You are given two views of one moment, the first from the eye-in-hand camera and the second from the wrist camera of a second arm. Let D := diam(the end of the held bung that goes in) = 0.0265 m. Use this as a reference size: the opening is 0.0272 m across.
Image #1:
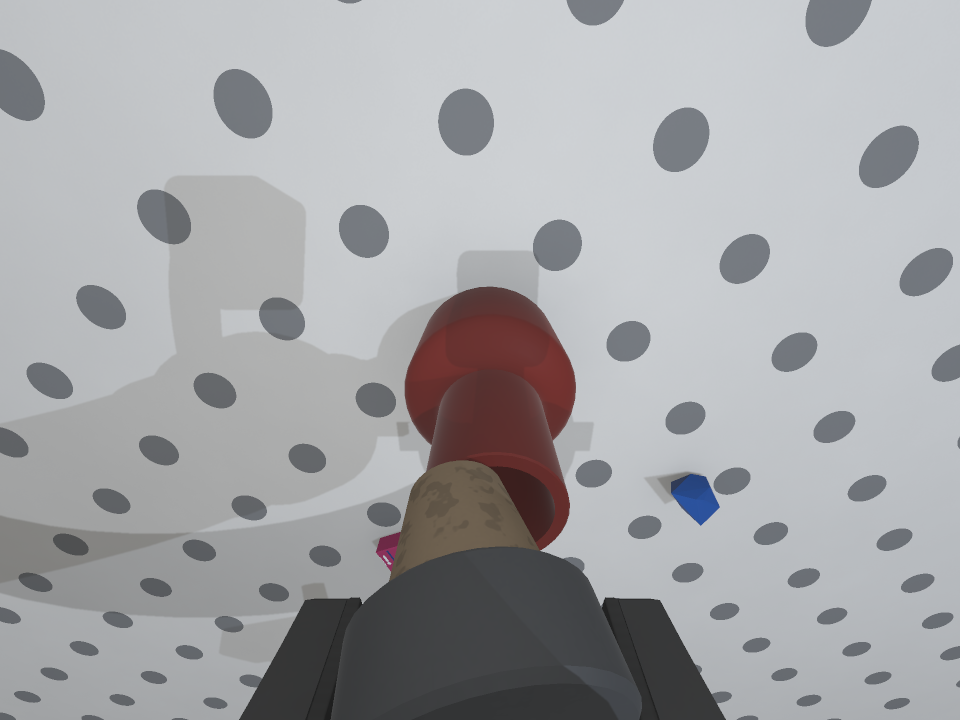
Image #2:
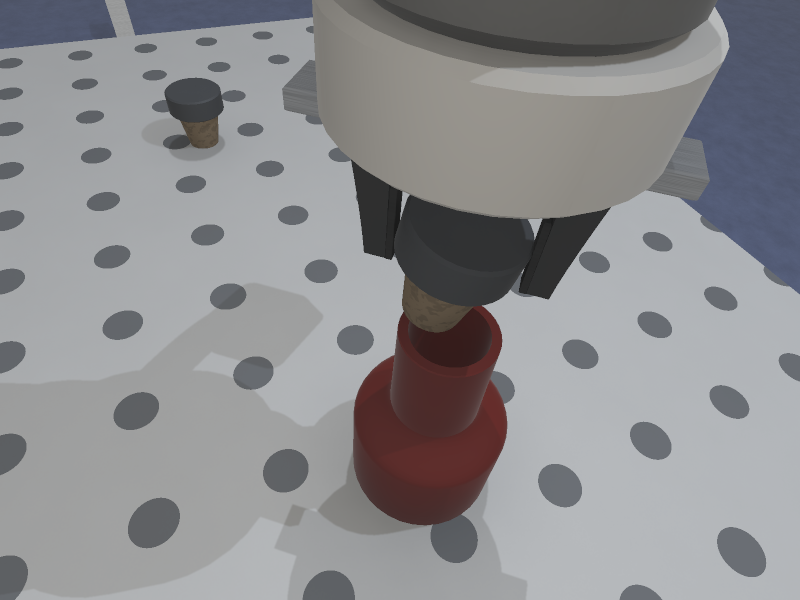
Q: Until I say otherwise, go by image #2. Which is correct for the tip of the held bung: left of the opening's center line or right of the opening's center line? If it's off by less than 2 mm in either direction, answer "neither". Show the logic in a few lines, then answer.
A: Tip at (431, 306), opening at (450, 332)
Gap along the axis ≈ 1.8 mm
Pushed straight in, it lands at (430, 310)
Its miss has a component of 23.5 px left
Scale that way ≈ 3.06 px/mm
Offset = 23.5 / 3.06 = 7.7 mm
Answer: left
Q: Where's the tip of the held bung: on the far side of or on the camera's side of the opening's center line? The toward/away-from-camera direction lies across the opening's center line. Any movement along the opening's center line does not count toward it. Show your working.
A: Image #2: tip at (431, 306), opening at (450, 332)
Image #1: tip at (457, 497), opening at (494, 513)
Let g be the gap along the axis, d the offset away from image #2's camera, and s the offset to the right in image #2
s ≈ -7.7 mm
In image #2 it looks 6.7 mm out along the axis: 0.62 g + 0.78 d + 0.03 s = 6.7
In image #1 it looks -3.5 mm out along the axis: 0.74 g - 0.68 d - 0.02 s = -3.5
Solving: g = 1.9 mm, d = 7.4 mm
Answer: far side
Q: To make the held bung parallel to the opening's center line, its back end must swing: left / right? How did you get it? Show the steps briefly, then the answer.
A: Tip at (431, 306)
30 mm back along its center line: (460, 246)
If it were straight, that would be at (443, 239)
The difference has a component of 17.5 px right
At about 3.51 px/mm, that's 17.5 / 3.51 = 5.0 mm
Its back end leans asin(5.0 / 30) = 10° that way, so its tip points left
Answer: left
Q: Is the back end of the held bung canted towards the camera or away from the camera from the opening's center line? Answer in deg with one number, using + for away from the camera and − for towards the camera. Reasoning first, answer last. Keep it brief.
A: If it were straight, the held bung would be seen about 41° from end-on
It's seen about 40° from end-on
Its back end leans 41 - 40 = 1° towards the camera, so its tip points away from the camera
Answer: -1
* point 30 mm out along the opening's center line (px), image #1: (500, 672)
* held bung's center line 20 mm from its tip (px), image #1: (469, 590)
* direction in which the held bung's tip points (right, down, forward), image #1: [-0.17, -0.45, 0.88]
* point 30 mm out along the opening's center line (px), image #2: (465, 266)
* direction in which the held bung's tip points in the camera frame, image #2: [-0.23, 0.59, 0.78]
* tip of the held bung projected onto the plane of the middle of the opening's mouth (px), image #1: (457, 490)
